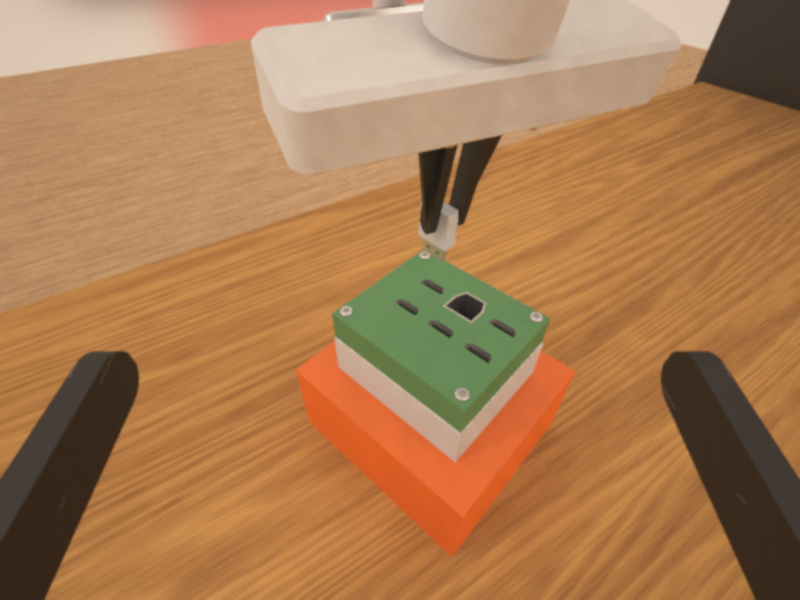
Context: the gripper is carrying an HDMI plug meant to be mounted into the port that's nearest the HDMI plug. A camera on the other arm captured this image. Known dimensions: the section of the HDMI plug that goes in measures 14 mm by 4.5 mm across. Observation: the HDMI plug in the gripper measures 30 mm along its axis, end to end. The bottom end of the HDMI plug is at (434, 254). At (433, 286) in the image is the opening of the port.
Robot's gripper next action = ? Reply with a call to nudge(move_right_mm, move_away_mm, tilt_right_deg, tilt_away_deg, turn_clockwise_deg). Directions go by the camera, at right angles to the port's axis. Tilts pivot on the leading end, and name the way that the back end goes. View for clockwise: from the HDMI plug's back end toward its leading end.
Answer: nudge(0.5, 1.8, -1, 3, -3)

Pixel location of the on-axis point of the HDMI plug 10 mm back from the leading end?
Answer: (436, 238)

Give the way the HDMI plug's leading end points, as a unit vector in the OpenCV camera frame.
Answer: [-0.01, 0.68, 0.73]

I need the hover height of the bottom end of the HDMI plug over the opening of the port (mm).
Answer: 24

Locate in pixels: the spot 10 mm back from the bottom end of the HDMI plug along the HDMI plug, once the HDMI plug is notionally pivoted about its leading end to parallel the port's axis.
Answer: (436, 238)

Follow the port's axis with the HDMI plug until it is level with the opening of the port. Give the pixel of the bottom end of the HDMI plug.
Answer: (432, 288)
